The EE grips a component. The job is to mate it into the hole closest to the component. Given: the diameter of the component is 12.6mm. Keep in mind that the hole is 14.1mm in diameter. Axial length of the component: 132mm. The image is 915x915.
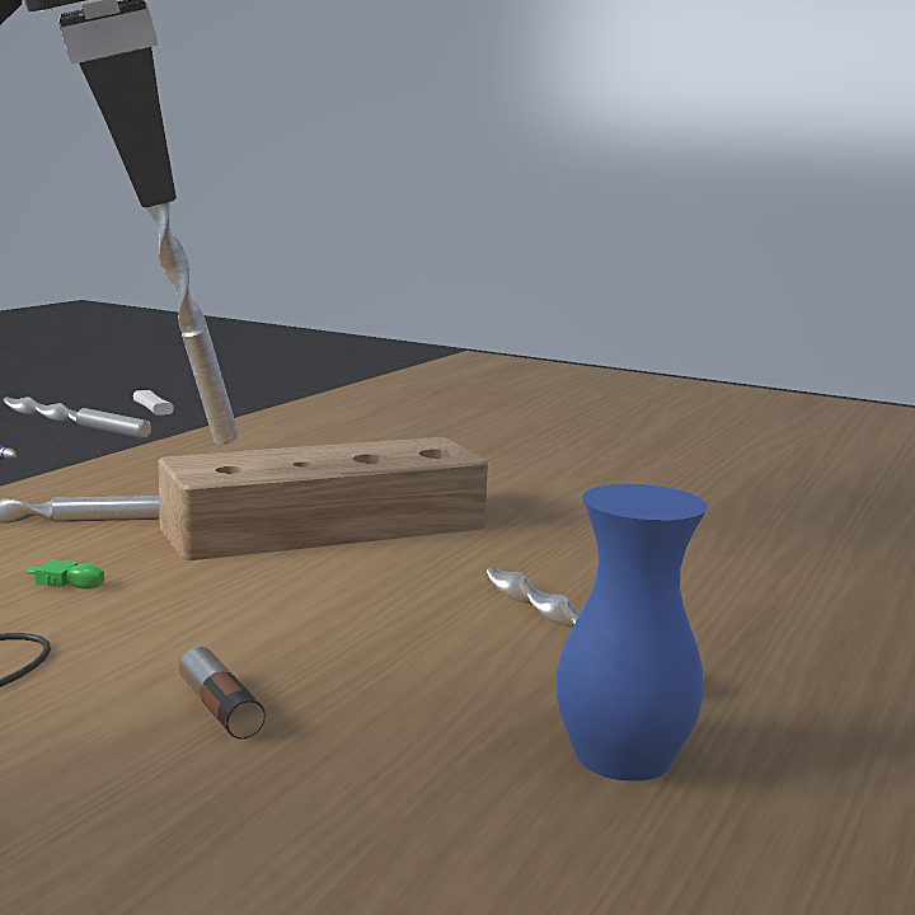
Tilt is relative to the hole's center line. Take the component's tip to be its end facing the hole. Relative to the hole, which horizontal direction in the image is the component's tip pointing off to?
Right
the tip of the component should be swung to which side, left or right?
left
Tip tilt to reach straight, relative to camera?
9° toward the camera.
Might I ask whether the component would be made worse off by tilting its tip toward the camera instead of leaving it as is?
No
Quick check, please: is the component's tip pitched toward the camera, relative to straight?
No
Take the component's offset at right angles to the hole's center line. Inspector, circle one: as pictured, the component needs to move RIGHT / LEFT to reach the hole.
Right
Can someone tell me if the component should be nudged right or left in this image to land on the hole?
It should be nudged right.
